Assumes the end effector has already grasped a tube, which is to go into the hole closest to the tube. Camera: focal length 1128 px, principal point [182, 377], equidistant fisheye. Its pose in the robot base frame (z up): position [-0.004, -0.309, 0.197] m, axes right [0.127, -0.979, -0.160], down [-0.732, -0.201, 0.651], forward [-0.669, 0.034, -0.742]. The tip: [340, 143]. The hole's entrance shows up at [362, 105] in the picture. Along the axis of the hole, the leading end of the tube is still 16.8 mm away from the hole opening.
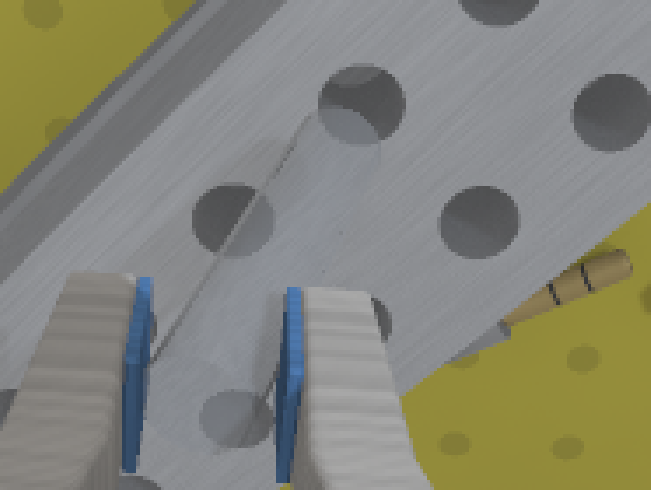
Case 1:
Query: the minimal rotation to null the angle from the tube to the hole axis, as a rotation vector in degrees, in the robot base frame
[16, 6, -1]
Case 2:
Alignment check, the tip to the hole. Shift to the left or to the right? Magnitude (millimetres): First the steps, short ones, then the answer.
Tip at [340, 143], hole at [362, 105]
Gap along the axis ≈ 16.8 mm
Pushed straight in, it lands at [333, 100]
Its miss has a component of 27.0 px to the left
Scale that way ≈ 6.53 px/mm
Offset = 27.0 / 6.53 = 4.1 mm
Answer: Right, 4.1 mm
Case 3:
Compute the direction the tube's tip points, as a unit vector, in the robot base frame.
[-0.01, -0.20, -0.98]
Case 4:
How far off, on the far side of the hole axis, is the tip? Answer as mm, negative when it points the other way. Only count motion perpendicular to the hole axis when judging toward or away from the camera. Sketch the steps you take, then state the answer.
Tip at [340, 143], hole at [362, 105]
Gap along the axis ≈ 16.8 mm
Pushed straight in, it lands at [333, 100]
Its miss has a component of 10.3 px nearer to the camera
Scale that way ≈ 6.07 px/mm
Offset = 10.3 / 6.07 = 1.7 mm
Answer: -1.7
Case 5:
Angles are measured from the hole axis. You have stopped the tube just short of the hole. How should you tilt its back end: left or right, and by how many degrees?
Right, 17°
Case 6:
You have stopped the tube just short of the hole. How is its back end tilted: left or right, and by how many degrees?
Left, 17°
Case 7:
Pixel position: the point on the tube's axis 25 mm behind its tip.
[292, 230]
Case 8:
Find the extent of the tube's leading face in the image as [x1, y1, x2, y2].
[302, 107, 378, 178]
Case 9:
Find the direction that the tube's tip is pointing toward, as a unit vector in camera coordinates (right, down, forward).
[0.35, -0.59, 0.73]
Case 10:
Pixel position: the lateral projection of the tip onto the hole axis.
[371, 149]
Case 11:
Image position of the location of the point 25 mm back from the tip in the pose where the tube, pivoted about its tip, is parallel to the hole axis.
[352, 225]
